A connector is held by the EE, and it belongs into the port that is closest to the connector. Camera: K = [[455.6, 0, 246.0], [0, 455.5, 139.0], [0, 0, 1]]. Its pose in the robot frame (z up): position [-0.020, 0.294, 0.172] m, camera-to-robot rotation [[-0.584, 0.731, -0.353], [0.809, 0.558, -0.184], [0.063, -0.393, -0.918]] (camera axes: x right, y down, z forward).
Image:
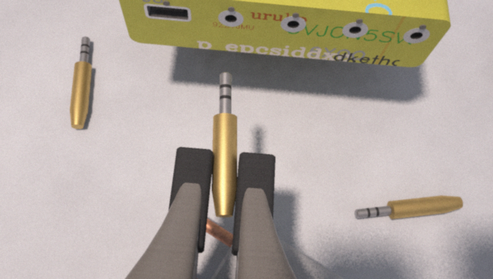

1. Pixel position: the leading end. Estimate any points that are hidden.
(225, 73)
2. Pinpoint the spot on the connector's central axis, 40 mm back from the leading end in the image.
(224, 207)
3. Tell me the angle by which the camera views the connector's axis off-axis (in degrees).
63°
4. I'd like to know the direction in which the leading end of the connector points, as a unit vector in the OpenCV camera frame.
[-0.01, -0.95, 0.32]
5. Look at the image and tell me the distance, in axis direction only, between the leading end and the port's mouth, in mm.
19.8 mm
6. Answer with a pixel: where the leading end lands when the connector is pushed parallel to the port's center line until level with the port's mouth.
(230, 19)
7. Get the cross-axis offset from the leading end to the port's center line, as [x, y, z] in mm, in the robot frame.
[0.0, 0.0, 0.6]
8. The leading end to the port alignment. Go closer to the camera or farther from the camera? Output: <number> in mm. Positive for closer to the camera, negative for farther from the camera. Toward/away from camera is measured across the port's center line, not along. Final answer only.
0.6
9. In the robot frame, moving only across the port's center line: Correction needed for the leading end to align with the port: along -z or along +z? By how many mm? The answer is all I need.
+z, 0.6 mm
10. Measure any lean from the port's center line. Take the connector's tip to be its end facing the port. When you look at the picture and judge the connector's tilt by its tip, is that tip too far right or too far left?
The tip is too far left.
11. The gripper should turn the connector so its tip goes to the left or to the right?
So the tip goes to the right.
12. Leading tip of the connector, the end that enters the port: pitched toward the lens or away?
Toward the lens
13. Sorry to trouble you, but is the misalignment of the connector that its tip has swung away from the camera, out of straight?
No
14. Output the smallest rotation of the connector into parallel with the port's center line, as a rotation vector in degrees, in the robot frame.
[2, -4, -4]
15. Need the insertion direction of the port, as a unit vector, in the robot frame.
[-0.85, -0.53, 0.00]
